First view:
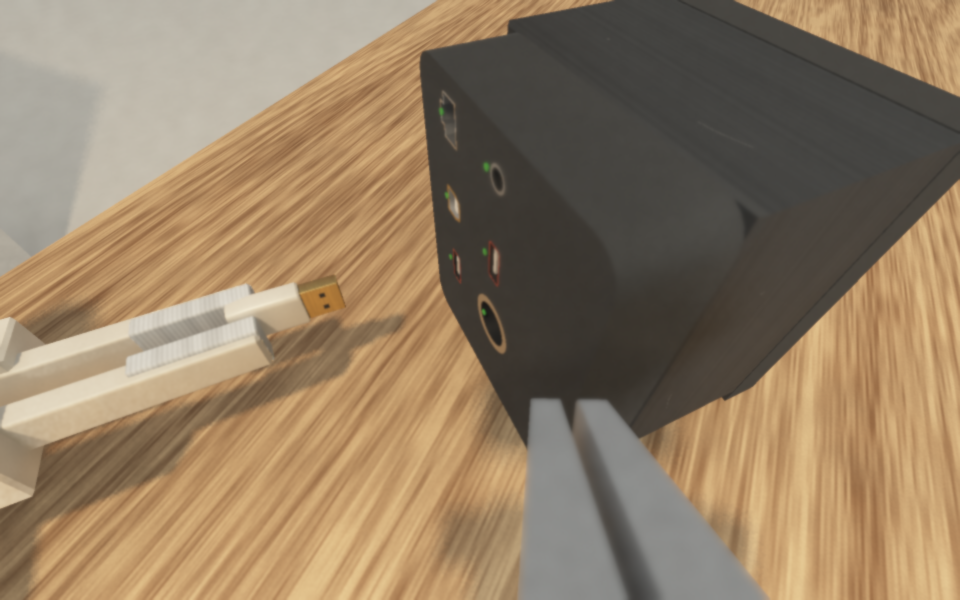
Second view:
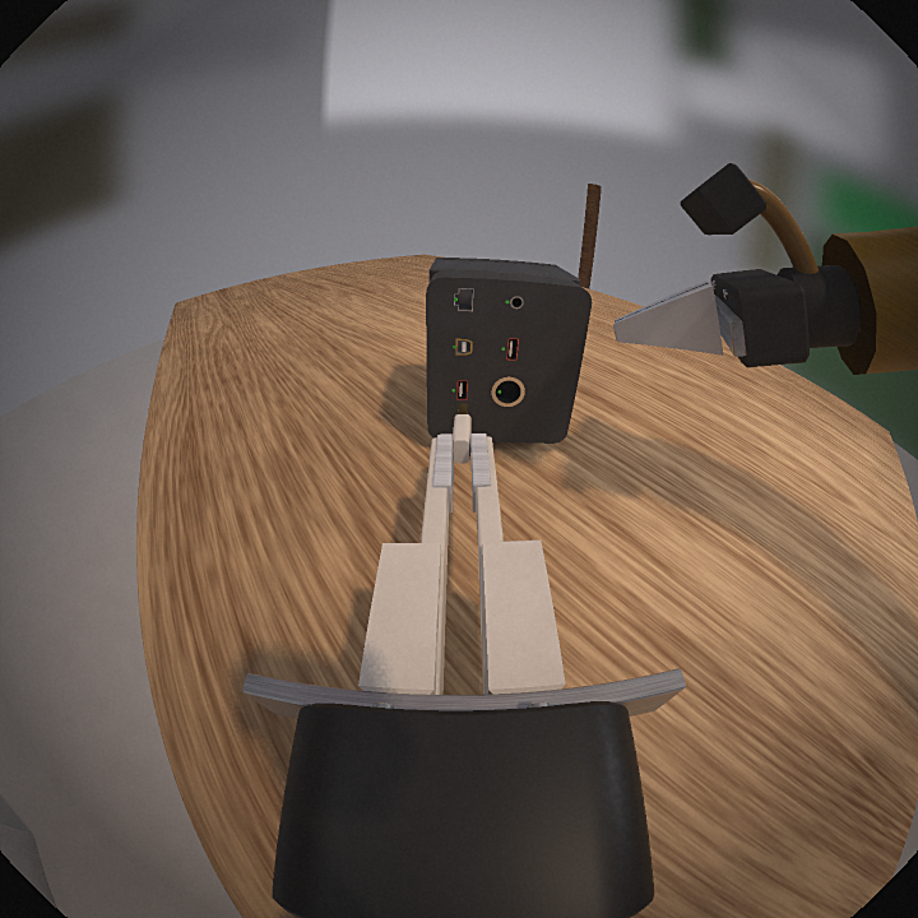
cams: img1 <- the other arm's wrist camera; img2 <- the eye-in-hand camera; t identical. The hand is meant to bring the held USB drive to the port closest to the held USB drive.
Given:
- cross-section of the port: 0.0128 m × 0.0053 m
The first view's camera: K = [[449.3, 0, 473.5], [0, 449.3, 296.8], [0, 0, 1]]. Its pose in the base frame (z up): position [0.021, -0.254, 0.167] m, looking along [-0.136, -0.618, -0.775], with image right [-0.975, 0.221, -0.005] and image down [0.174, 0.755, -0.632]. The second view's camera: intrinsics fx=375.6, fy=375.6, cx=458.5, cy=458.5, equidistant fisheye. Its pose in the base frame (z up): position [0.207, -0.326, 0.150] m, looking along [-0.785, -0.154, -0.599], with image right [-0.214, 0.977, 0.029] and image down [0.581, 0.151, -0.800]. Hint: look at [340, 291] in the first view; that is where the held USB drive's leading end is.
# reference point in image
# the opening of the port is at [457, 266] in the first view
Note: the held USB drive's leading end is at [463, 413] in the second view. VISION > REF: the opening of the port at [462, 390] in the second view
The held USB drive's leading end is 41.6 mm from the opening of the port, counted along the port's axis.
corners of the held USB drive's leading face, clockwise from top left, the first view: [334, 273], [343, 298], [346, 307], [337, 282]
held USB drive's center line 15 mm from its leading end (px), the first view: [294, 304]
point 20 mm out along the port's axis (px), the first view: [405, 284]
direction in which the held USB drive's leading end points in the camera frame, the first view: [0.92, -0.30, 0.24]
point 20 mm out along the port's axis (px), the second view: [462, 406]
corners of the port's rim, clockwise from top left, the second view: [458, 381], [467, 381], [466, 399], [457, 399]
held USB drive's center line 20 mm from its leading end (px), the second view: [462, 435]
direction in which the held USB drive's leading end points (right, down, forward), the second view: [0.04, -0.60, 0.80]
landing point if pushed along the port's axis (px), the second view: [463, 379]
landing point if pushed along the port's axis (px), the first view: [456, 252]
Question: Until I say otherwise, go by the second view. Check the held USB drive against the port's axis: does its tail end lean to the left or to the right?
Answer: left
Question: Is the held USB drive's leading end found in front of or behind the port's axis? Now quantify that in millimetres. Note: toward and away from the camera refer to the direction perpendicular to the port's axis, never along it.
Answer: 7.4 mm in front
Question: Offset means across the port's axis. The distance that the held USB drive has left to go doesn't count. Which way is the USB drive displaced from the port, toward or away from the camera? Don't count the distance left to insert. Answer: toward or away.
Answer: toward
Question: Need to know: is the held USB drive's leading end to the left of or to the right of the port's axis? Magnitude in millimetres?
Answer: 0.7 mm right
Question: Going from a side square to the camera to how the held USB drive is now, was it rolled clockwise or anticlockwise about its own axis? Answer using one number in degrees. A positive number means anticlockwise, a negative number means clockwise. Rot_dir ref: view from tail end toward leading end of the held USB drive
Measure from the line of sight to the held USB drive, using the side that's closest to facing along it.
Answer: 5
